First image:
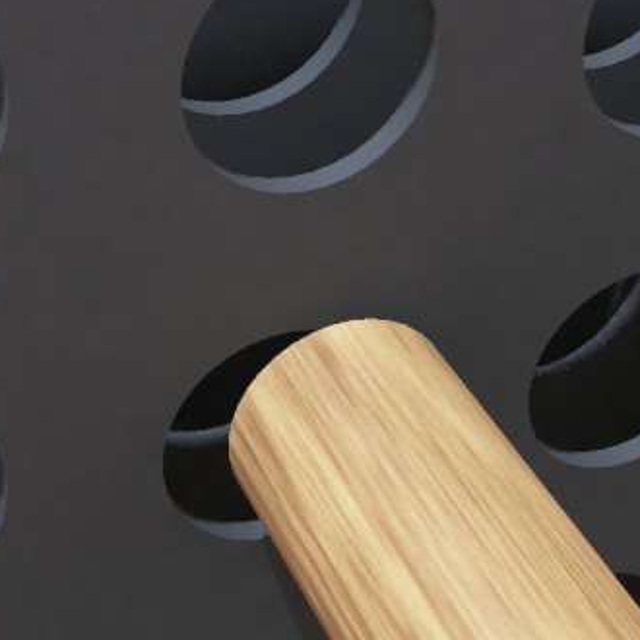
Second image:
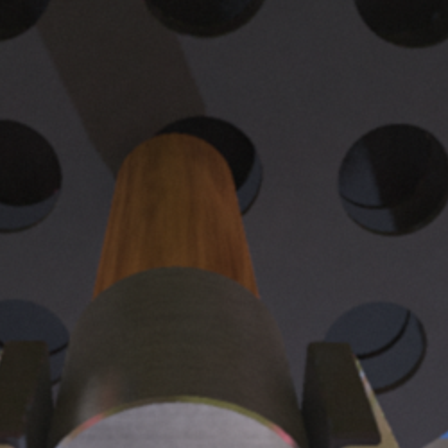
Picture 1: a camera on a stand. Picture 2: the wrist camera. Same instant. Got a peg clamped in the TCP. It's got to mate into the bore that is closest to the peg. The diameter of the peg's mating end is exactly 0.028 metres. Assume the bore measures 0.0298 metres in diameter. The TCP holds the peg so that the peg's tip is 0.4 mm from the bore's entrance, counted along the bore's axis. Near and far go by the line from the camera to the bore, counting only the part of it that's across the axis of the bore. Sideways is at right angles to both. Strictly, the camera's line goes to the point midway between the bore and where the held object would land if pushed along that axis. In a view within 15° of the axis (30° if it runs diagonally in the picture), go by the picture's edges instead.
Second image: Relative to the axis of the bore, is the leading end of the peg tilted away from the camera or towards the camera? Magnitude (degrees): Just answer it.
away, 1°
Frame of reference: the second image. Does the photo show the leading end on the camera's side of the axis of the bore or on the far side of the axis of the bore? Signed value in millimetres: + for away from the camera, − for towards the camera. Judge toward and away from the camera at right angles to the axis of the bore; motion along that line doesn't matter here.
3
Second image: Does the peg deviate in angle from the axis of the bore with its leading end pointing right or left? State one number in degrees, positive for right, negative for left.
-1
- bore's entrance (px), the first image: (281, 437)
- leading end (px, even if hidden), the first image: (333, 409)
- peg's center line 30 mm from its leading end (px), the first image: (445, 574)
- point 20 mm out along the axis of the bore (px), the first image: (351, 542)
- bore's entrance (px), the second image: (200, 175)
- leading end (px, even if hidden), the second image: (174, 187)
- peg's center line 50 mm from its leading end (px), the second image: (175, 270)
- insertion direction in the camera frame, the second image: [0.00, -0.54, 0.84]
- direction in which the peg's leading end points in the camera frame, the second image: [-0.01, -0.52, 0.85]
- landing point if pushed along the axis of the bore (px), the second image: (174, 187)
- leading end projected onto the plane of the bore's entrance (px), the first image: (331, 407)
